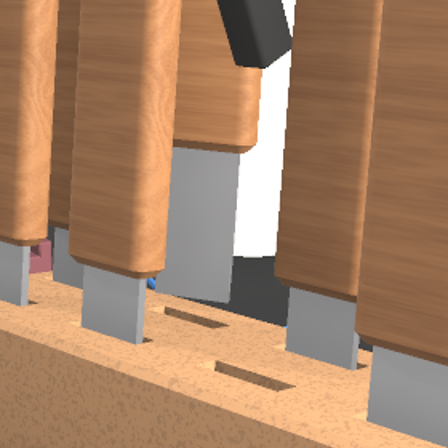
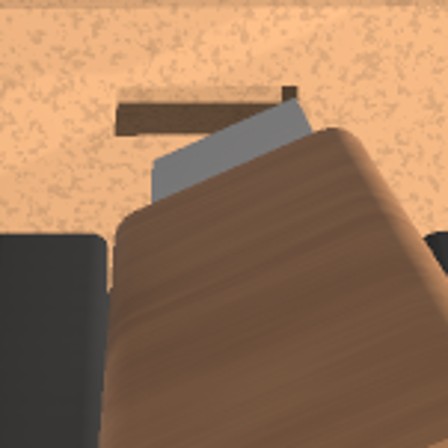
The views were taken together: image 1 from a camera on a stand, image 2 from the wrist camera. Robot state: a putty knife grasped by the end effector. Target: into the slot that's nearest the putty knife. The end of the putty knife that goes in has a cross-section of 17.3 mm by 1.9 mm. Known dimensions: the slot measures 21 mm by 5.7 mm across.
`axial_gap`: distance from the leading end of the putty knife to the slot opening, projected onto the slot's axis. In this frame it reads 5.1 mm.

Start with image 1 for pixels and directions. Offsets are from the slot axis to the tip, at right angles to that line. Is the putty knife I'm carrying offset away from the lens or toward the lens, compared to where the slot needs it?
It's offset toward the lens.
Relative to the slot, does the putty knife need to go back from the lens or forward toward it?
Back from the lens, 2.4 mm.
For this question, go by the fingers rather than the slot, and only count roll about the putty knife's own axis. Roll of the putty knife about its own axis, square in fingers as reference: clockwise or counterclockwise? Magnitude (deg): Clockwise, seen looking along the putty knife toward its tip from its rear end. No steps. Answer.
24 degrees counterclockwise
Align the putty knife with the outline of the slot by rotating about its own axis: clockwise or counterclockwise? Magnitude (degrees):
24 degrees clockwise
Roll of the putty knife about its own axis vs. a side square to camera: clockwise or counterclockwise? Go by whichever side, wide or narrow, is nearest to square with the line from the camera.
clockwise
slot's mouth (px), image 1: (188, 317)
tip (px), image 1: (191, 297)
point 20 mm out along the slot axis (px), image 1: (194, 229)
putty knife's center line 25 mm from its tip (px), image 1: (199, 186)
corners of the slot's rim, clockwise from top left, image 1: (147, 309), (164, 305), (230, 325), (213, 328)
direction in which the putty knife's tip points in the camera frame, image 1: [-0.07, 0.99, 0.15]
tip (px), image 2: (225, 132)
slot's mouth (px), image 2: (205, 111)
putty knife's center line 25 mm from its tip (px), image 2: (239, 187)
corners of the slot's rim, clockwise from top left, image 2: (113, 87), (298, 86), (297, 135), (113, 135)
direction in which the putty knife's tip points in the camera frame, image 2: [0.02, -0.21, 0.98]
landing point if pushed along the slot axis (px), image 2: (223, 123)
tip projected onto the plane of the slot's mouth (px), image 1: (190, 319)
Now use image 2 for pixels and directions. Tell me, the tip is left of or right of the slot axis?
right
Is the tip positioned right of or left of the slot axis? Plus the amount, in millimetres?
2.0 mm right
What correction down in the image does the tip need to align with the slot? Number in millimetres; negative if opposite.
-1.4
